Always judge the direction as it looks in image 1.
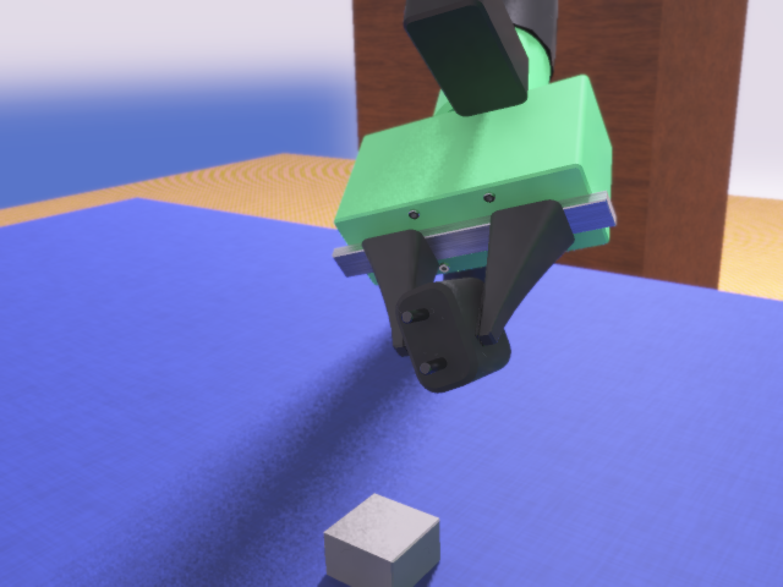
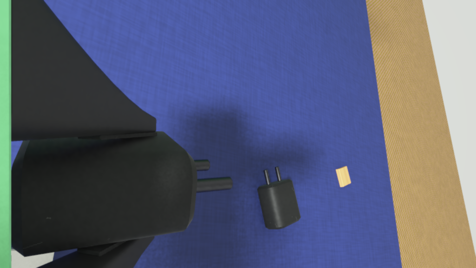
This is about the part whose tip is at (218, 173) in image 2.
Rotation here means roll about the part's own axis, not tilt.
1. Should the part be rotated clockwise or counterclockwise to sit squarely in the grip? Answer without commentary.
Clockwise

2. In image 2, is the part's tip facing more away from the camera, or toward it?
Away

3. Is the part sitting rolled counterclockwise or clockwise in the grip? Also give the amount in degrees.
Counterclockwise, 11°
